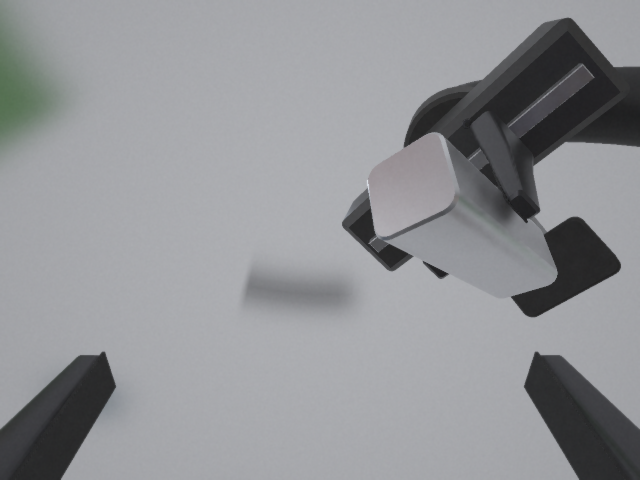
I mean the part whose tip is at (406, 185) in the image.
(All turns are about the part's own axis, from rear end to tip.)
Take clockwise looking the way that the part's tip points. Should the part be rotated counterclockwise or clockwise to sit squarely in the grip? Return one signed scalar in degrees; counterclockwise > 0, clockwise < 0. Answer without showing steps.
-14

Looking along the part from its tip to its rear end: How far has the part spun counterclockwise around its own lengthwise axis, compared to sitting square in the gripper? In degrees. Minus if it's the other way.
-14

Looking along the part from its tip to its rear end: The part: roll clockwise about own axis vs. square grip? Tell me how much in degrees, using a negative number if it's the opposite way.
14

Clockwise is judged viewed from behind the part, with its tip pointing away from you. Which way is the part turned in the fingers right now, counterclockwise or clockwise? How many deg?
14° counterclockwise
